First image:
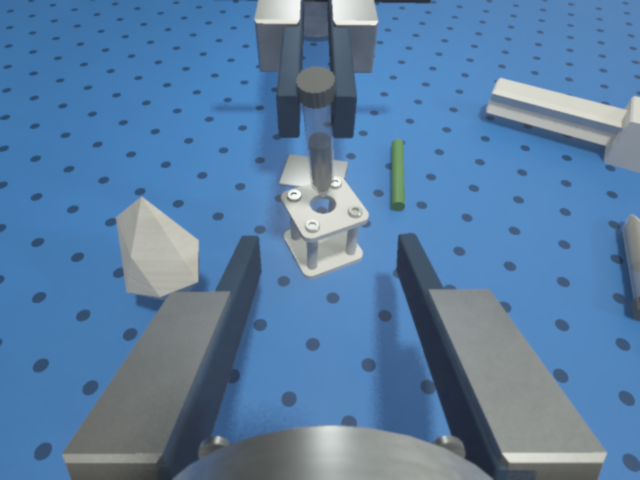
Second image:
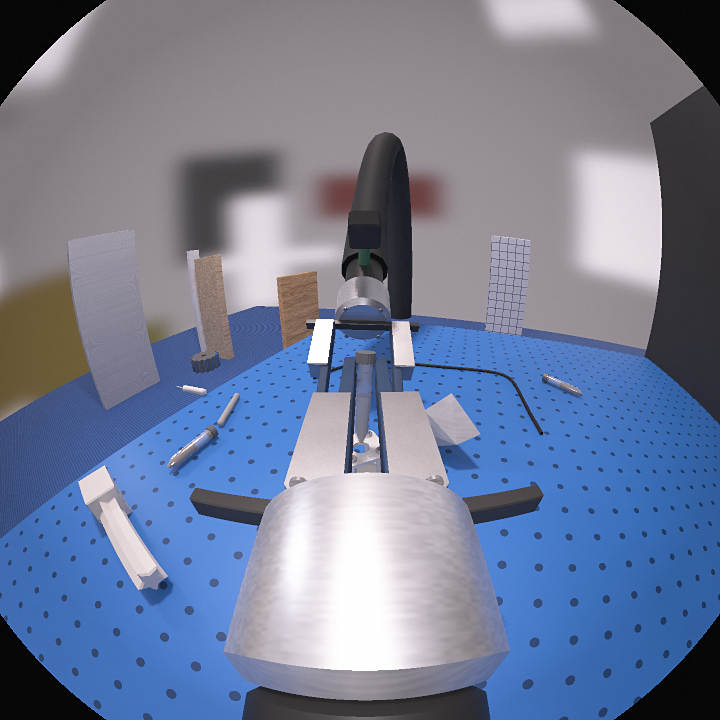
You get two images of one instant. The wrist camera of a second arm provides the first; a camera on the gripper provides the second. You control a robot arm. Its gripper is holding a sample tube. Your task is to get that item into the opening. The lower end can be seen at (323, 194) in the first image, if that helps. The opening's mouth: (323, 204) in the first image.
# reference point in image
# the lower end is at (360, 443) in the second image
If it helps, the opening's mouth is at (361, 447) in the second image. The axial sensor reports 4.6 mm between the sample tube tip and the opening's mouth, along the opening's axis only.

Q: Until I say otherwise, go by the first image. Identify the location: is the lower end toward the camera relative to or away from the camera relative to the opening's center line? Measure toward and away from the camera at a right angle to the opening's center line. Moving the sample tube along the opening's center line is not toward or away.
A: Away
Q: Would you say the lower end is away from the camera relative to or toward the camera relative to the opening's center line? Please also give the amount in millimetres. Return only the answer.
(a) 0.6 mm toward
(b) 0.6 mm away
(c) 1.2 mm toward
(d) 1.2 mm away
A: d
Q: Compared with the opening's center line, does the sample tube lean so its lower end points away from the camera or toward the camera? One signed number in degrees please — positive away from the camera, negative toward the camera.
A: 10
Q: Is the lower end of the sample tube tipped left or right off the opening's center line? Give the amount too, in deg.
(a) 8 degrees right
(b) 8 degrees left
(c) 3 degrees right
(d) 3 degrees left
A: c
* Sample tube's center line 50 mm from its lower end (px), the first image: (317, 108)
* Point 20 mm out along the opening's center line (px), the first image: (324, 169)
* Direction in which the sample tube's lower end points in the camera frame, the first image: [0.05, 0.49, 0.87]
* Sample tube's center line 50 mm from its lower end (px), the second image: (364, 371)
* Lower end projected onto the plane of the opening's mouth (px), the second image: (361, 448)
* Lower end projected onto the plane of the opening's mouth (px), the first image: (323, 202)
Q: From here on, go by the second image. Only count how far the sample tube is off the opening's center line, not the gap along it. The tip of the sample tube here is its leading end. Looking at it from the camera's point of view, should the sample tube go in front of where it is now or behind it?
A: behind
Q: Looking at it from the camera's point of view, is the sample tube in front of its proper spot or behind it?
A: front
